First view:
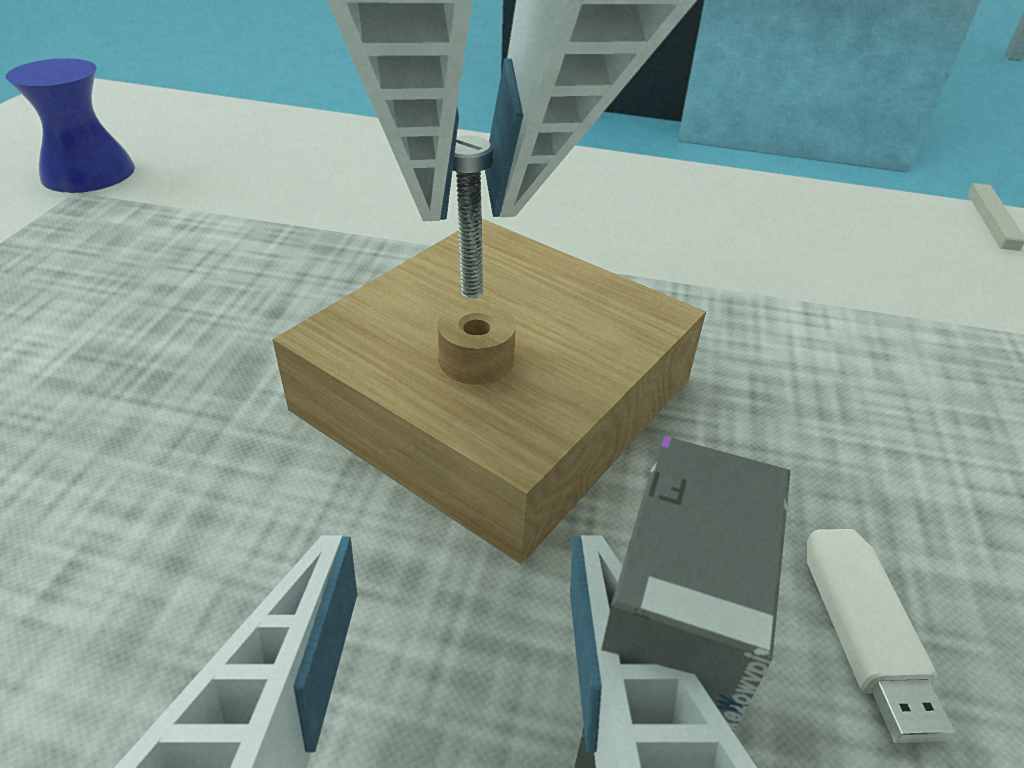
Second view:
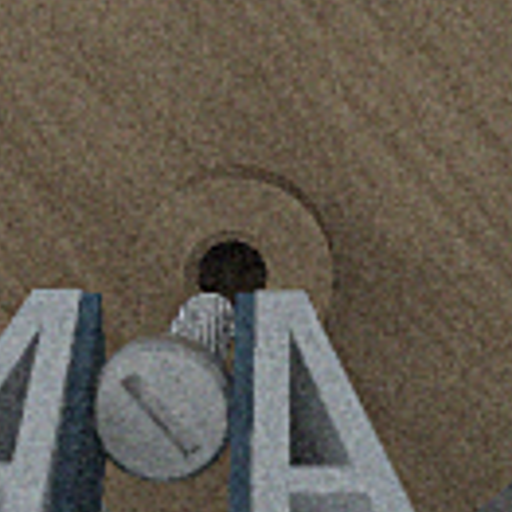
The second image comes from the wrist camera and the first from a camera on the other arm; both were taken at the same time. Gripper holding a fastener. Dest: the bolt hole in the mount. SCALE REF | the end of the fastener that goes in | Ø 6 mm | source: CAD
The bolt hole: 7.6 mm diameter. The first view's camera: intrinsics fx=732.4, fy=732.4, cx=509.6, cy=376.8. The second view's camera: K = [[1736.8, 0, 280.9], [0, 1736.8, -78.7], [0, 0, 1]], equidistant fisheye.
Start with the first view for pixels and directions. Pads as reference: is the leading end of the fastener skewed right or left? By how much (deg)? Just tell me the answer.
3° right

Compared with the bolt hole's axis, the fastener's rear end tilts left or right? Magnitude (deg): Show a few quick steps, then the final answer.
Leading end at (472, 292)
30 mm back along its center line: (468, 187)
If it were straight, that would be at (472, 187)
The difference has a component of 3.6 px left
At about 4.25 px/mm, that's 3.6 / 4.25 = 0.8 mm
Its rear end leans asin(0.8 / 30) = 2° that way, so its leading end points right
Final answer: 2° left

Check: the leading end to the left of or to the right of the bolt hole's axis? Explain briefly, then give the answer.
Leading end at (472, 292), bolt hole at (476, 323)
Gap along the axis ≈ 12.1 mm
Pushed straight in, it lands at (472, 329)
Its miss has a component of 4.4 px left
Scale that way ≈ 3.64 px/mm
Offset = 4.4 / 3.64 = 1.2 mm
Final answer: left

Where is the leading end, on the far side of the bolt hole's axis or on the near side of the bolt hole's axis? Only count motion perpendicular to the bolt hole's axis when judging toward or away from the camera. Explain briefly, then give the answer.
Leading end at (472, 292), bolt hole at (476, 323)
Gap along the axis ≈ 12.1 mm
Pushed straight in, it lands at (472, 329)
Its miss has a component of 5.9 px to the near side
Scale that way ≈ 2.19 px/mm
Offset = 5.9 / 2.19 = 2.7 mm
Final answer: near side
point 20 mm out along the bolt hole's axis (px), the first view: (477, 261)
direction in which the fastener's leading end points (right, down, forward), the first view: [-0.01, 0.75, 0.66]
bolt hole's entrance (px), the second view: (231, 277)
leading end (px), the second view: (208, 320)
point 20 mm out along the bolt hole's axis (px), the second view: (220, 310)
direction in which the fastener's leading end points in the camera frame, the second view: [0.05, 0.05, 1.00]
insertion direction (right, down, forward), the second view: [0.02, 0.04, 1.00]
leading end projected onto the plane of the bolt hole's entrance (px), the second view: (215, 299)
